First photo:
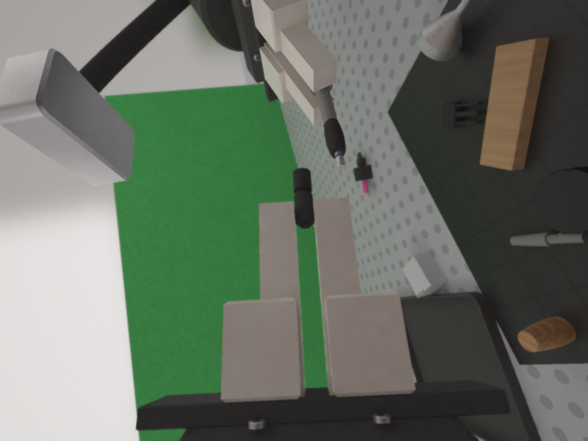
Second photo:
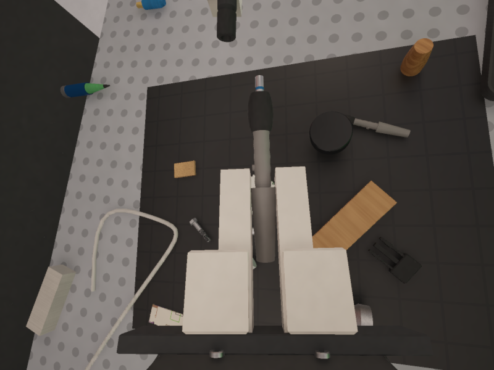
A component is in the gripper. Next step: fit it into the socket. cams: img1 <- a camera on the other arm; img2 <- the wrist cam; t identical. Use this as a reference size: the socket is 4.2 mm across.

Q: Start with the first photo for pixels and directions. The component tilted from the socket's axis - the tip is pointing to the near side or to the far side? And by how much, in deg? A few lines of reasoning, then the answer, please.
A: Tip at (342, 166)
30 mm back along its center line: (329, 117)
If it were straight, that would be at (335, 113)
The difference has a component of 2.6 px to the far side
At about 1.35 px/mm, that's 2.6 / 1.35 = 1.9 mm
Its tail end leans asin(1.9 / 30) = 4° that way, so its tip points to the near side
So: near side, 4°
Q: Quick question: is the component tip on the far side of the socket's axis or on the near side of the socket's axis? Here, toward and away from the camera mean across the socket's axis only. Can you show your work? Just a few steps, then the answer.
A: The first photo: tip at (342, 166), socket at (301, 171)
The second photo: tip at (259, 77), socket at (226, 38)
Let g be the gap along the axis, d the offset away from the first photo's camera, and s the offset to the right in the first photo
s ≈ 17.5 mm
In the first photo it looks 0.9 mm out along the axis: 0.87 g - 0.49 d + 0.04 s = 0.9
In the second photo it looks 15.5 mm across the axis (right is positive): 1.0 d + 0.08 s = 15.5
Solving: g = 8.2 mm, d = 14.1 mm
So: far side
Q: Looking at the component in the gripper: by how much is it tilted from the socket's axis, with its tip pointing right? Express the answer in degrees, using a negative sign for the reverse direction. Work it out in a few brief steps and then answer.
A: Tip at (342, 166)
30 mm back along its center line: (329, 117)
If it were straight, that would be at (335, 113)
The difference has a component of 6.4 px left
At about 2.05 px/mm, that's 6.4 / 2.05 = 3.1 mm
Its tail end leans asin(3.1 / 30) = 6° that way, so its tip points right
So: 6
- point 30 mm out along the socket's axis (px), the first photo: (297, 112)
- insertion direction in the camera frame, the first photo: [0.05, 0.93, -0.35]
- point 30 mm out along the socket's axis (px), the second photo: (224, 117)
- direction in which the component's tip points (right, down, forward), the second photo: [-0.03, -1.00, 0.02]
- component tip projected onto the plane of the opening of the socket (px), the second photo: (259, 58)
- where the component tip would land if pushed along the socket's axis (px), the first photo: (344, 183)
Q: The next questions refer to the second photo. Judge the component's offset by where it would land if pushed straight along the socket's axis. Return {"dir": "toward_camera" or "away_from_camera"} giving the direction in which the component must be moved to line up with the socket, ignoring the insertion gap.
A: {"dir": "toward_camera"}
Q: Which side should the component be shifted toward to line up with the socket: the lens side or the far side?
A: the lens side
